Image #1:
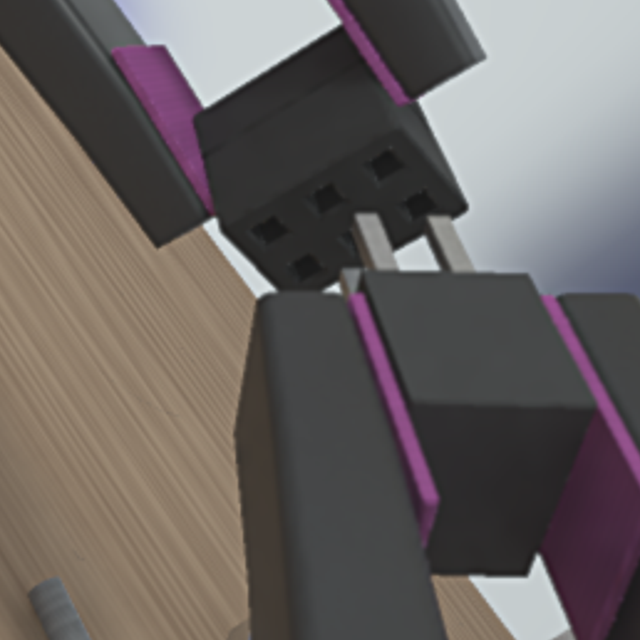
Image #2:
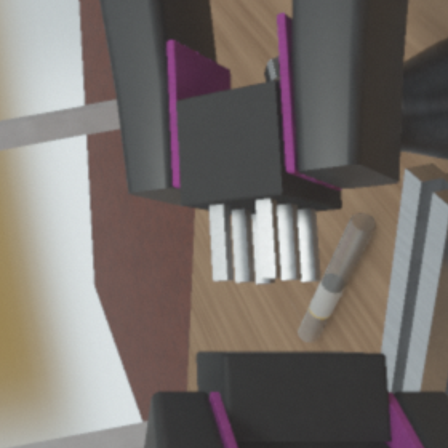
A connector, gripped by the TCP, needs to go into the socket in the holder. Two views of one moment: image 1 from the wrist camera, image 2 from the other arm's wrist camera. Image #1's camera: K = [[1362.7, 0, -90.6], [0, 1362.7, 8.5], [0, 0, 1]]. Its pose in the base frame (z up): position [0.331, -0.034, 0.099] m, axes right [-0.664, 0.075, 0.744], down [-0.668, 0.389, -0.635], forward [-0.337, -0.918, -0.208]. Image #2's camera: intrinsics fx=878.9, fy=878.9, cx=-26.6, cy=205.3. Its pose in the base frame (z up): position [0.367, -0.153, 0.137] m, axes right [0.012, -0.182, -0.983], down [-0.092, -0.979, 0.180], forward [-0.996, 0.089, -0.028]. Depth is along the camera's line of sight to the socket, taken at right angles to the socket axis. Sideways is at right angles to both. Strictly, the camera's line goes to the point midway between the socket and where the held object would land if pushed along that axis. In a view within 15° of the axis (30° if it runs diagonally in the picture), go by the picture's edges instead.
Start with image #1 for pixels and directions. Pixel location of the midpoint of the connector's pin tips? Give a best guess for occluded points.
[385, 278]
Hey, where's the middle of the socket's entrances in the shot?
[343, 220]
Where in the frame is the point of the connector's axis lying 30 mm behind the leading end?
[473, 495]
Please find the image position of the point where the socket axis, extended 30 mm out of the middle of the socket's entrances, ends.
[414, 413]
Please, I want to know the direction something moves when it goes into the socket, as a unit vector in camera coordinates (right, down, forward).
[0.03, -0.53, 0.84]
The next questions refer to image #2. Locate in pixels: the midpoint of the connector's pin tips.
[268, 280]
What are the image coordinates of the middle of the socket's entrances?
[285, 352]
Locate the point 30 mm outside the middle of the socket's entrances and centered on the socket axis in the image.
[276, 172]
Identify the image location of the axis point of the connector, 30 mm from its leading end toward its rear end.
[257, 104]
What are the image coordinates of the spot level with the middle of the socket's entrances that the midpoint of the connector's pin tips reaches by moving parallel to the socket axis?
[271, 352]
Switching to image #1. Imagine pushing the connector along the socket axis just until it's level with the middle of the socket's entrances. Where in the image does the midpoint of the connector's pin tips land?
[359, 210]
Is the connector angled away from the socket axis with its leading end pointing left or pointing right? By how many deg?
left, 1°
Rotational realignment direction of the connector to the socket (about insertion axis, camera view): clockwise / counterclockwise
clockwise
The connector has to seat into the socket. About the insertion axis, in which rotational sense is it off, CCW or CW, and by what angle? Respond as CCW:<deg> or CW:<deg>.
CCW:48
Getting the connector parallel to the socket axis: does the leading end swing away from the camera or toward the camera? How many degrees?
toward, 1°
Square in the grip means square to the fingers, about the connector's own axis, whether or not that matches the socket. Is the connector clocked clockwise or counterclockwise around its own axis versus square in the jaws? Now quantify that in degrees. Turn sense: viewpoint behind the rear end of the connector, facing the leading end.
clockwise, 2°
